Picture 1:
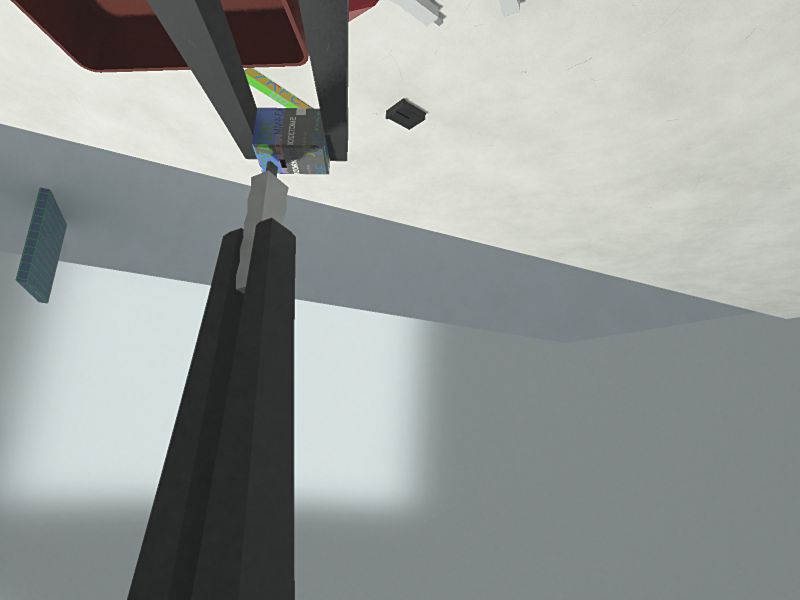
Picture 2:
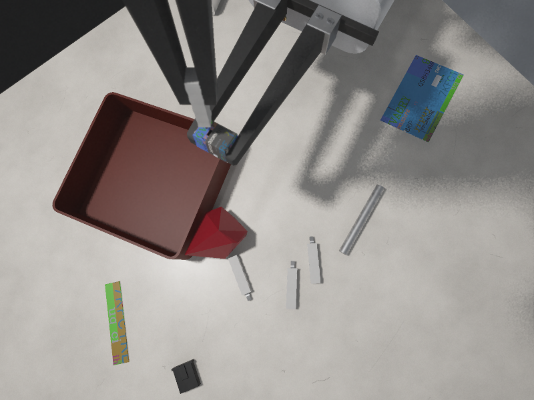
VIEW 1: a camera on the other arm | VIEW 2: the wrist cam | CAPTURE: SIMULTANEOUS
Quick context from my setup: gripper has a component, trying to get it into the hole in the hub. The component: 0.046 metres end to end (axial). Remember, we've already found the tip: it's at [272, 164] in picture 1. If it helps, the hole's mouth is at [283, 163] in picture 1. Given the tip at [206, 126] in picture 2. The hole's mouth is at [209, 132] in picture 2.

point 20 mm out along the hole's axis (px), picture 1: [277, 214]
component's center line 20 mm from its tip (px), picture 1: [265, 216]
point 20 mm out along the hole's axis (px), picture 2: [204, 114]
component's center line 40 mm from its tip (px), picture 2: [194, 83]
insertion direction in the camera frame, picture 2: [-0.02, 0.31, 0.95]
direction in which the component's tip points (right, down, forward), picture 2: [-0.02, 0.31, 0.95]
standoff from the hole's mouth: 2.0 mm
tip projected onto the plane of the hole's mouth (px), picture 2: [207, 128]
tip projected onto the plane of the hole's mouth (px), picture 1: [273, 159]
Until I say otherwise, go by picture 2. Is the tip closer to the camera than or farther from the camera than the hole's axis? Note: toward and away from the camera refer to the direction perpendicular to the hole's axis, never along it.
farther
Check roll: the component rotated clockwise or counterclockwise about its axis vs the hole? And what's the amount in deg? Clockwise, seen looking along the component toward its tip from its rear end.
Can't tell exactly from this view: probably between 23° counterclockwise and 51° counterclockwise. A closer look or another angle would help.
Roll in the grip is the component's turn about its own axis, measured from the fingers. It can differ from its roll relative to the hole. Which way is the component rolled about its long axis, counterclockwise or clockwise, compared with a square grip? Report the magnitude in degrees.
Hard to tell from this view: probably between 12° clockwise and 17° counterclockwise. I'd look again from closer, or from another side.
